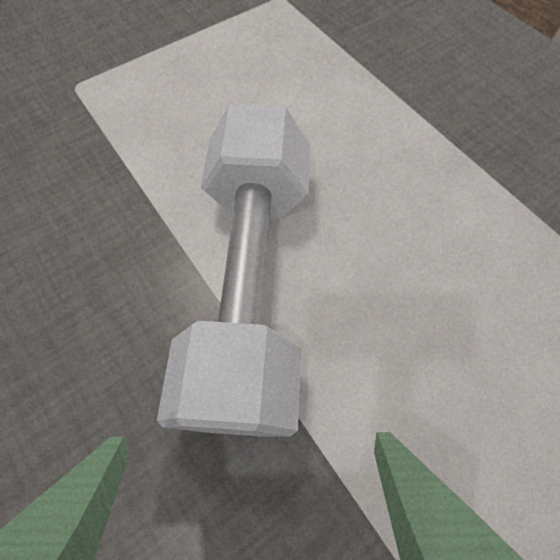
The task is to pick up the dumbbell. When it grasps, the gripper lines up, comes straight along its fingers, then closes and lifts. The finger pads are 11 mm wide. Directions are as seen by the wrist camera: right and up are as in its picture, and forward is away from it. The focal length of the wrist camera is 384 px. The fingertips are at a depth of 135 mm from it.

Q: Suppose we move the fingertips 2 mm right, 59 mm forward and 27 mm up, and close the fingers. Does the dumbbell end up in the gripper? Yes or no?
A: No

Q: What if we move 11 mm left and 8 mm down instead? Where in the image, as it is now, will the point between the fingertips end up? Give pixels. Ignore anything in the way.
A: (221, 466)

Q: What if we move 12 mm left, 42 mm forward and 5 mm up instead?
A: (232, 393)

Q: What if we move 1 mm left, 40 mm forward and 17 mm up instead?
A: (256, 369)

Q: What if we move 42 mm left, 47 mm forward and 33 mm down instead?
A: (169, 471)

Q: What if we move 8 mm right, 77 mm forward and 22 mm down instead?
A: (276, 424)

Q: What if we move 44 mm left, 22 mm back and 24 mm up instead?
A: (96, 394)

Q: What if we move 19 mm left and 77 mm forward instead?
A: (227, 385)

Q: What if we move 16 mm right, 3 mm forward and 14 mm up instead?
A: (297, 400)
